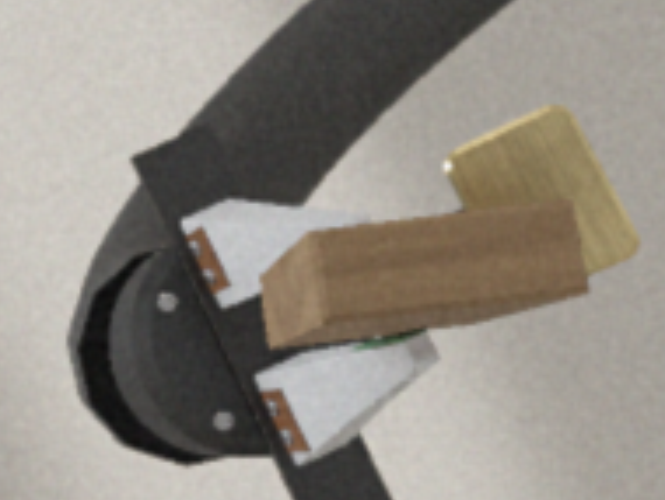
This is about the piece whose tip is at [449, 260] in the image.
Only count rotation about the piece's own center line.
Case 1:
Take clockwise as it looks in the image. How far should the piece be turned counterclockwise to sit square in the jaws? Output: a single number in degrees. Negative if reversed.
18
